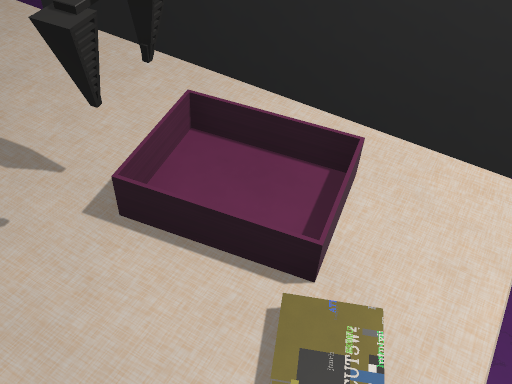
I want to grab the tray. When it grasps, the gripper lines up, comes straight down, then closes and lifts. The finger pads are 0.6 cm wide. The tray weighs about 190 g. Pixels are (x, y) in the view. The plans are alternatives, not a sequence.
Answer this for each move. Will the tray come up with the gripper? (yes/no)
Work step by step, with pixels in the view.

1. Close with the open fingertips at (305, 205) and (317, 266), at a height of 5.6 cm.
Way in: clear.
Between the pads: nothing. They close 0.5 cm short of it.
Answer: no

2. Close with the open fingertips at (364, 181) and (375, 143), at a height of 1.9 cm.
Way in: clear.
Between the pads: nothing. They close 0.7 cm to the side of it.
Answer: no

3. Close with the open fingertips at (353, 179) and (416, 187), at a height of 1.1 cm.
Way in: a finger hits the tray at (359, 151).
Answer: no

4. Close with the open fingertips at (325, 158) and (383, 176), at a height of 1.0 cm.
Way in: a finger hits the tray at (328, 129).
Answer: no
